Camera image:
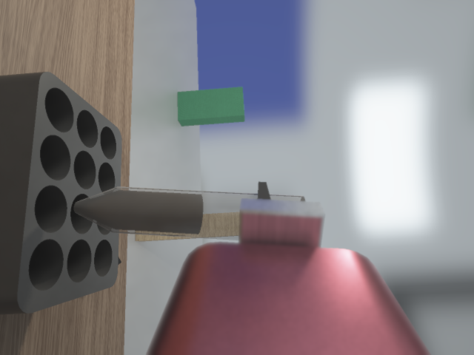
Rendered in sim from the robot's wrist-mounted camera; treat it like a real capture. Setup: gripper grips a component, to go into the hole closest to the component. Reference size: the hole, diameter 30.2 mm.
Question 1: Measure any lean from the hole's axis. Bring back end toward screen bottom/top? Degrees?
Toward screen top, 7°
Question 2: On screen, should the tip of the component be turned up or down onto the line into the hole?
down
